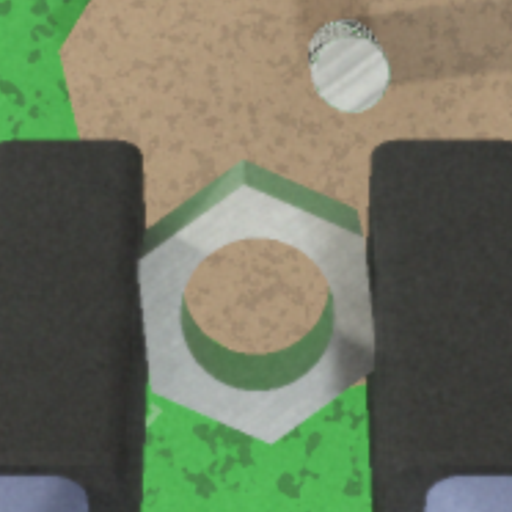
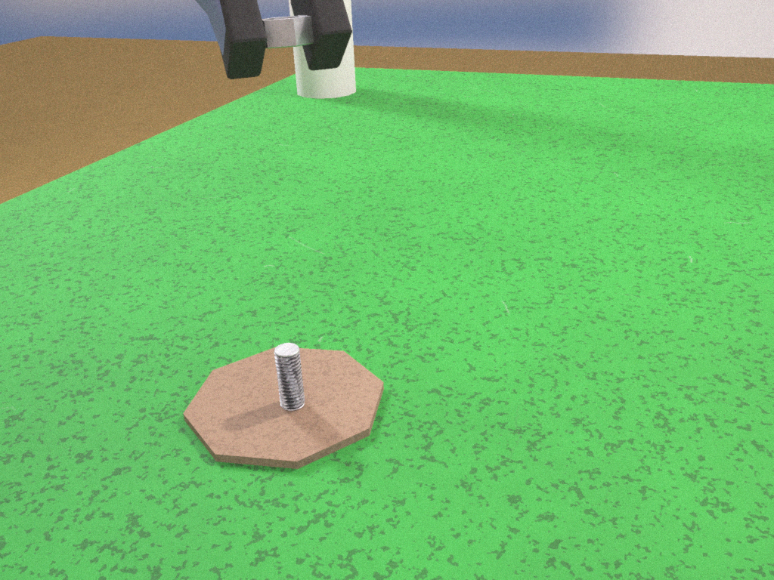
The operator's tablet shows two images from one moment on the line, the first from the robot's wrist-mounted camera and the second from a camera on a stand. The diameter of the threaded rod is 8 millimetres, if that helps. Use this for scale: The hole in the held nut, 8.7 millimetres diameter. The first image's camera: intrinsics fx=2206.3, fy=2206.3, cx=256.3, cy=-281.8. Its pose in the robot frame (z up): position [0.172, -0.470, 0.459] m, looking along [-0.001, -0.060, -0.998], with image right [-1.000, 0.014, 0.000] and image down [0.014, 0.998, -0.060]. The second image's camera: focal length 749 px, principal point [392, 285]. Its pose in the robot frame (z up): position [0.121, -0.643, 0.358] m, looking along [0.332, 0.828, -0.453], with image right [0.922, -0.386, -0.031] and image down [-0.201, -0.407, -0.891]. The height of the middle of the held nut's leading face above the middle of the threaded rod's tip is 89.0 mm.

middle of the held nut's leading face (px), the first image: [256, 281]
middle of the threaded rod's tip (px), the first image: [351, 73]
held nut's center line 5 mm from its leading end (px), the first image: [257, 305]
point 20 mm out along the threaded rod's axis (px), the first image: [361, 96]
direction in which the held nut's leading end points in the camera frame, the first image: [-0.01, -0.02, 1.00]
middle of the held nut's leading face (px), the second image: [286, 45]
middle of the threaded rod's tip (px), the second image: [286, 349]
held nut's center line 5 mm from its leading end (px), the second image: [284, 25]
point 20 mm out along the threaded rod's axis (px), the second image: [280, 291]
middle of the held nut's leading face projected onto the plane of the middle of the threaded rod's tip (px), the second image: [313, 337]
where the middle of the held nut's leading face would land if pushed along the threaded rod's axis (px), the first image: [256, 107]
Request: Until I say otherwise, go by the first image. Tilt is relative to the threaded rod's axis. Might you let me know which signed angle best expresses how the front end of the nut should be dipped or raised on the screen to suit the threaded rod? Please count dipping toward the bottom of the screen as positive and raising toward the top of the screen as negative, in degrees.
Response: +5°
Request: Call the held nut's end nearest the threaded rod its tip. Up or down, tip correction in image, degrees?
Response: Down 5°
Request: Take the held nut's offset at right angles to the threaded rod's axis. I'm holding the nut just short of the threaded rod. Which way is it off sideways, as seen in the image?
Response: Left.
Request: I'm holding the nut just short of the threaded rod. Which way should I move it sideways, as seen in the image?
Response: Right.
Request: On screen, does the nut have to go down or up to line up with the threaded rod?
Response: Up
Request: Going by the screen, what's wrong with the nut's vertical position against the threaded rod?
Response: It's low
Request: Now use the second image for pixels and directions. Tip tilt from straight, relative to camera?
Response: 4° toward the camera.
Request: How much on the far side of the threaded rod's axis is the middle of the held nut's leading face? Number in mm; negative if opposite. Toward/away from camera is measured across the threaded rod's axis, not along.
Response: 5.3
